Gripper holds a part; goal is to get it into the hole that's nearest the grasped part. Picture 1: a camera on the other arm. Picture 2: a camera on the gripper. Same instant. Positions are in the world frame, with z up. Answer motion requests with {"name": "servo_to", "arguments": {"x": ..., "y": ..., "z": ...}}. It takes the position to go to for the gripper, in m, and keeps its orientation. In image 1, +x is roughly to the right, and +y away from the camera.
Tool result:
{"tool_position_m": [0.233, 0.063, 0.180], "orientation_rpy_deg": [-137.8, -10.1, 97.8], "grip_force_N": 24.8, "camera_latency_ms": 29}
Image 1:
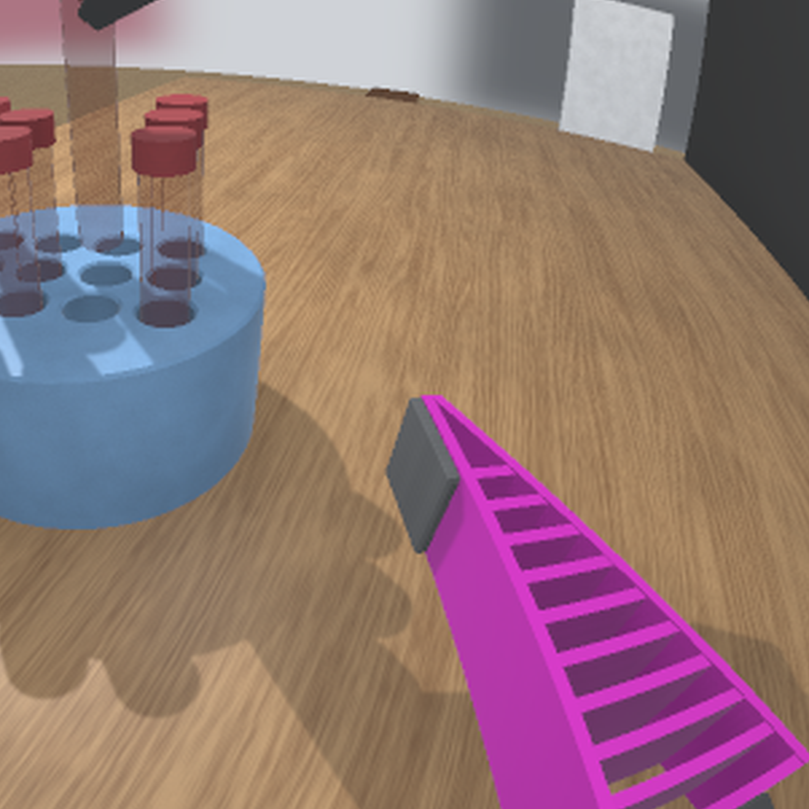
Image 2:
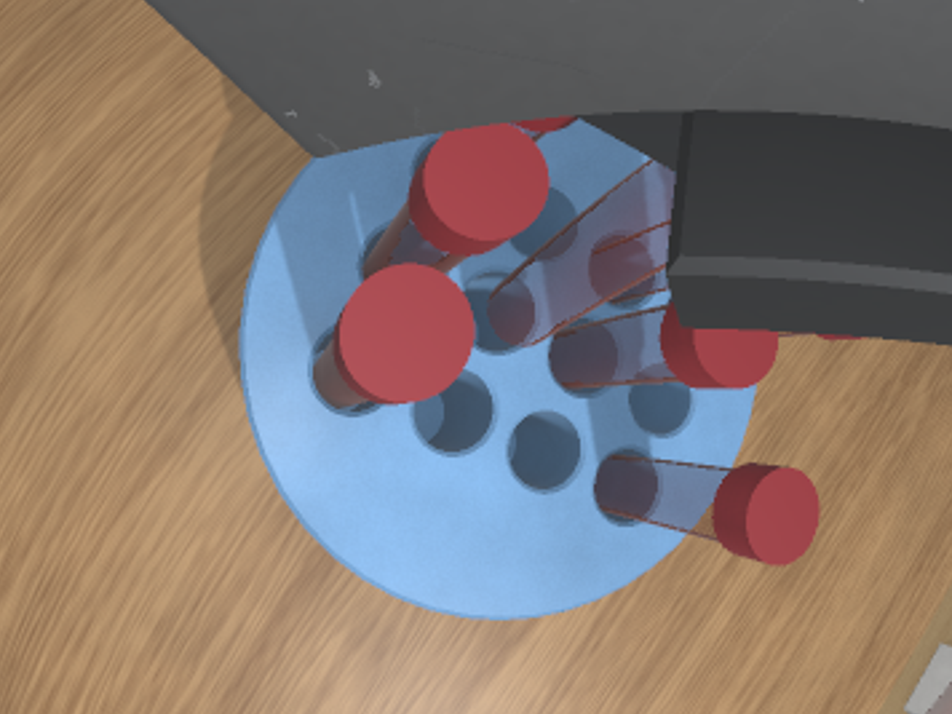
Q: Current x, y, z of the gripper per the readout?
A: [0.233, 0.063, 0.180]
